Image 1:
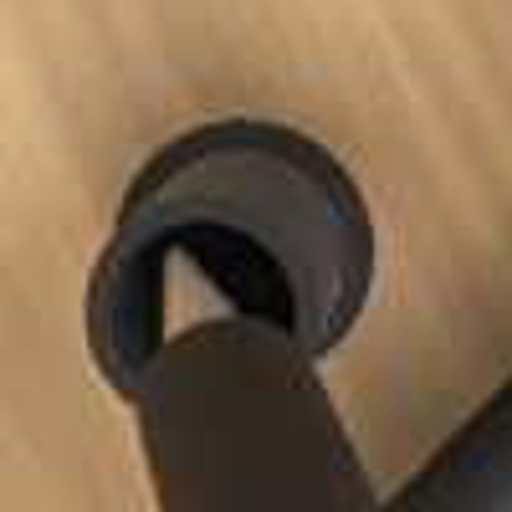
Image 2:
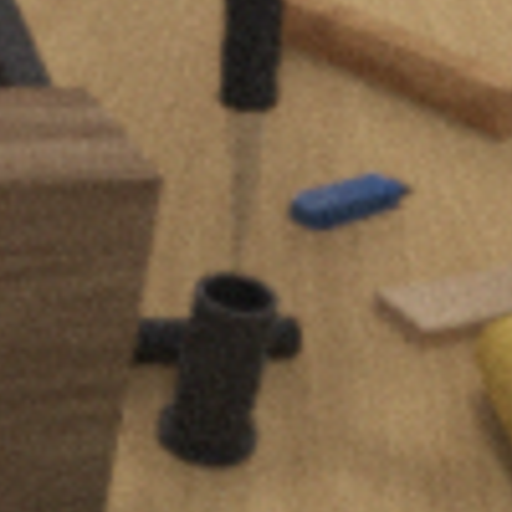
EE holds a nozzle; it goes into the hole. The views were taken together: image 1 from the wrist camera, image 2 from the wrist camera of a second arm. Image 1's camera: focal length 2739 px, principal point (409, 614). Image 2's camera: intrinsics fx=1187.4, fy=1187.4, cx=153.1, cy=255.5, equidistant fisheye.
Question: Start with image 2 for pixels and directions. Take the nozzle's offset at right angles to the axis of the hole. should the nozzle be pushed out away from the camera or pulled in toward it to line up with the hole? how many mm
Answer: pushed out away from the camera, 4 mm
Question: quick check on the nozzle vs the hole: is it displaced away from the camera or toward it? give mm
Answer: toward the camera, 4 mm
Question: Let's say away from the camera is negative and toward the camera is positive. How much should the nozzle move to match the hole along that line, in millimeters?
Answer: -4 mm
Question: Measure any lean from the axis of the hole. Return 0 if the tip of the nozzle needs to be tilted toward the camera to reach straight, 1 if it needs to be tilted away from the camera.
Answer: 1
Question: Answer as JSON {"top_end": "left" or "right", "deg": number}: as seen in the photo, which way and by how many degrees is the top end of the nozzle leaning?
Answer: {"top_end": "left", "deg": 8.1}
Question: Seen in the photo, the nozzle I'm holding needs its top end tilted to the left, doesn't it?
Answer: No
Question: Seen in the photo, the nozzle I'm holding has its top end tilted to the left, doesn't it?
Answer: Yes
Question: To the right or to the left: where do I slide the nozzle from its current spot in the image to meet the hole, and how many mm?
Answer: To the right, 1 mm
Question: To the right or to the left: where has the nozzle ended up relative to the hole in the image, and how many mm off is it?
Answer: To the left, 1 mm
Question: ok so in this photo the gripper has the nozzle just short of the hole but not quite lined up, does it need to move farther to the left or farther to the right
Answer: farther to the right
